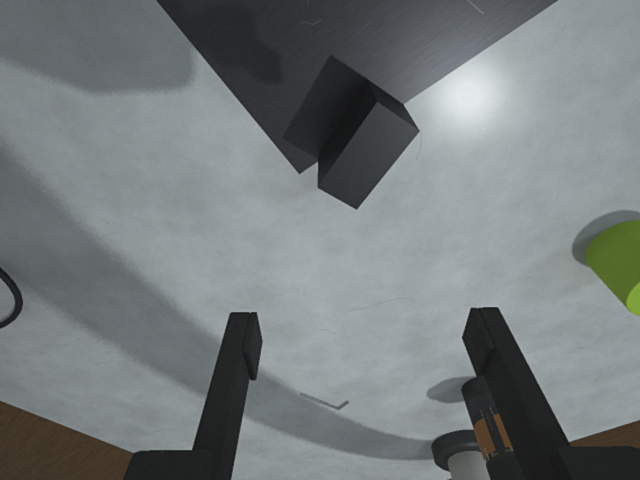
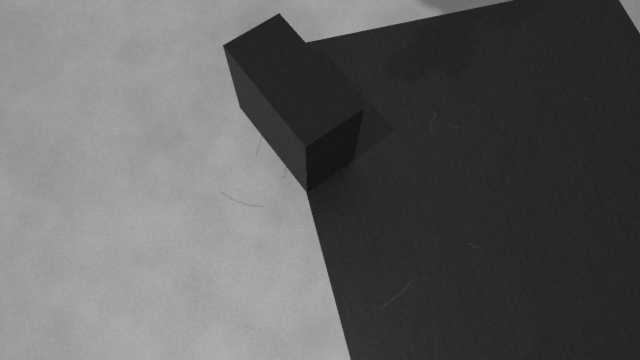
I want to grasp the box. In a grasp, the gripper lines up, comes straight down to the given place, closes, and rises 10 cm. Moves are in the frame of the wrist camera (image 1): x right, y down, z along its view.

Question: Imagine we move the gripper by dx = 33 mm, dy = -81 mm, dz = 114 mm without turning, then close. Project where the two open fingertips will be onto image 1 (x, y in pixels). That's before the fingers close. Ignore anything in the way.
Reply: (339, 160) and (445, 156)

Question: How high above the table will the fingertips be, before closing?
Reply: 29 mm

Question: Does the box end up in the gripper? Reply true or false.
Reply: false

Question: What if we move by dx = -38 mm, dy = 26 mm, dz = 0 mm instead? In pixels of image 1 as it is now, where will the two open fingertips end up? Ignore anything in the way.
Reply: (149, 402) and (353, 399)

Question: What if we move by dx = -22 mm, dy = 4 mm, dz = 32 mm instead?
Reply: (220, 317) and (382, 314)

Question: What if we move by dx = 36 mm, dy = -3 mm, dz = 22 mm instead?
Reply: (360, 304) and (535, 301)

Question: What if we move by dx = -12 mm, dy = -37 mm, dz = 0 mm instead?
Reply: (225, 217) and (430, 212)

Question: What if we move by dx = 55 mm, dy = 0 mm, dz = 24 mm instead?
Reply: (405, 312) and (578, 308)

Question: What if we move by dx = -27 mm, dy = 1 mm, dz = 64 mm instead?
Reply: (227, 299) and (361, 296)

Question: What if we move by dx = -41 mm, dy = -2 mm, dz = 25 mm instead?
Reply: (169, 306) and (338, 302)

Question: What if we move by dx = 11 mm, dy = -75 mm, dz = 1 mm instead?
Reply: (292, 106) and (496, 99)
